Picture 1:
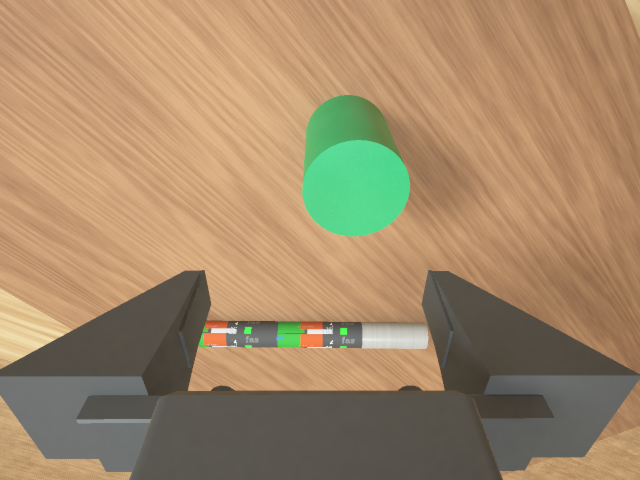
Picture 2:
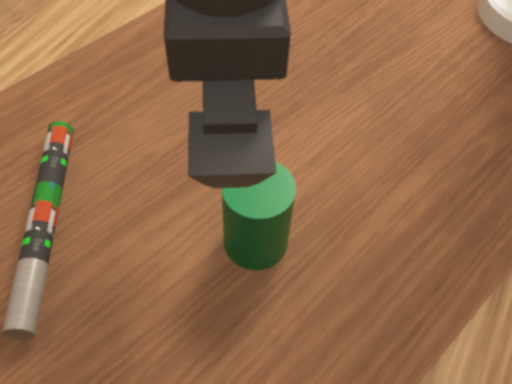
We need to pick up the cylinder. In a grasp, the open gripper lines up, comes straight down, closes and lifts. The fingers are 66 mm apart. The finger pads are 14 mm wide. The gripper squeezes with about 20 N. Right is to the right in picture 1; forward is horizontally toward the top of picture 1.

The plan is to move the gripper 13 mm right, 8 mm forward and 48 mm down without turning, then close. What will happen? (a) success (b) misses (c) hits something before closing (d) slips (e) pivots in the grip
a

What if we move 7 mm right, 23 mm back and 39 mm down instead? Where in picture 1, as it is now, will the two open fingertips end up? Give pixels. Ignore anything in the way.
(255, 268) and (414, 268)

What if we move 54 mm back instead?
(230, 394) and (404, 394)
